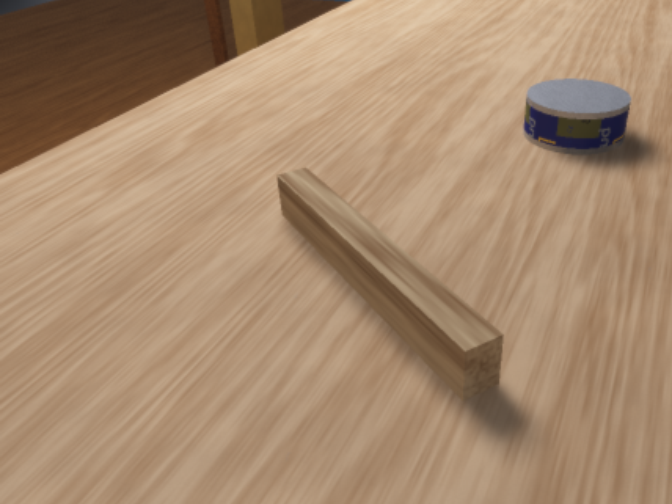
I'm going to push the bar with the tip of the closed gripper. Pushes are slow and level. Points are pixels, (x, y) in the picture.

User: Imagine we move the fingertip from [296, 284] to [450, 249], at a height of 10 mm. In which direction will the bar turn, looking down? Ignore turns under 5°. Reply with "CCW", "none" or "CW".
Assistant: CW
